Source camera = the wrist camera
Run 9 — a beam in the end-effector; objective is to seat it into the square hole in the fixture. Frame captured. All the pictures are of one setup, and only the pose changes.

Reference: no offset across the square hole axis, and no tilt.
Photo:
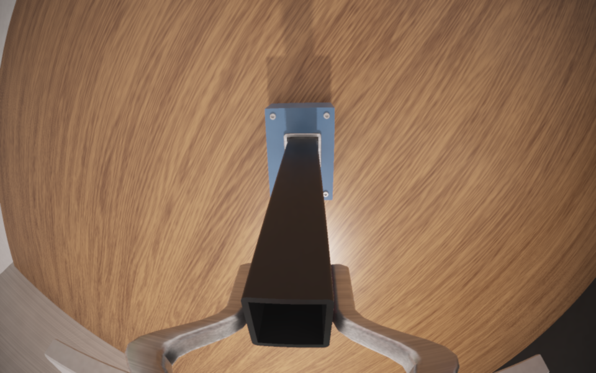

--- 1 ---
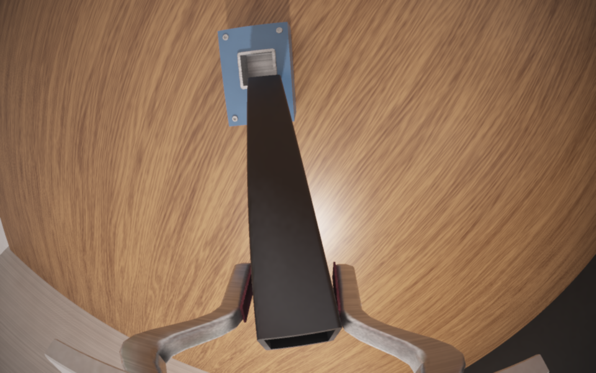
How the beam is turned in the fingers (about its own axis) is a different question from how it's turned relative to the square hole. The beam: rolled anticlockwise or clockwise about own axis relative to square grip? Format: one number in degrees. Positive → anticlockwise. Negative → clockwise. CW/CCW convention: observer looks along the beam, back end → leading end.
-1.8

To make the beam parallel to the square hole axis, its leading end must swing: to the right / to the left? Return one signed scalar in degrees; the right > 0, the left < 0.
10.6

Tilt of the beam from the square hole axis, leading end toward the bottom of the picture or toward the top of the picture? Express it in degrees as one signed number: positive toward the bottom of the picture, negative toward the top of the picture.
-18.8
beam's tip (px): (265, 90)

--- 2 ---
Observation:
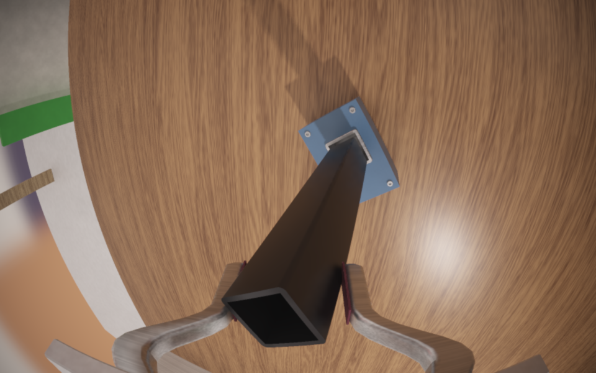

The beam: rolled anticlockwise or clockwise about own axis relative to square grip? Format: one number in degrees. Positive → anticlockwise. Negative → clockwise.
30.5

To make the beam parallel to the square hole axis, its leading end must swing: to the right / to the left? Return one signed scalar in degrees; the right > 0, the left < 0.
0.1

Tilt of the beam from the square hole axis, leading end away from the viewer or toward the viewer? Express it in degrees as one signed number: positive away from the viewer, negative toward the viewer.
0.1
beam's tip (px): (348, 155)

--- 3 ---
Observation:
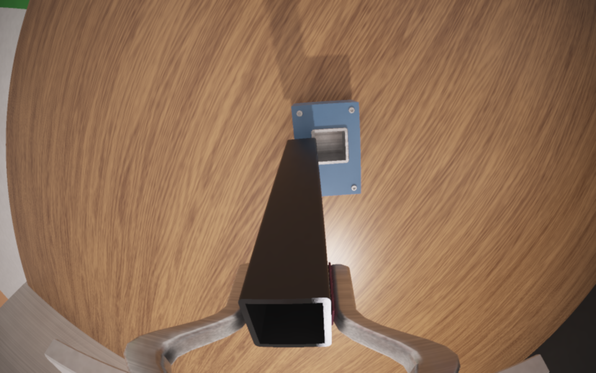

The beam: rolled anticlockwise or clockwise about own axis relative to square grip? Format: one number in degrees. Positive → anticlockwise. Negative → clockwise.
4.2

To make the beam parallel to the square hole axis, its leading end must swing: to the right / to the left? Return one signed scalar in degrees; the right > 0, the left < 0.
0.2

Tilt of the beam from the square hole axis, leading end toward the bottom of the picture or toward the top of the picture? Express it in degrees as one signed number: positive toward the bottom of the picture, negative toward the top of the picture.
-2.5
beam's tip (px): (302, 152)
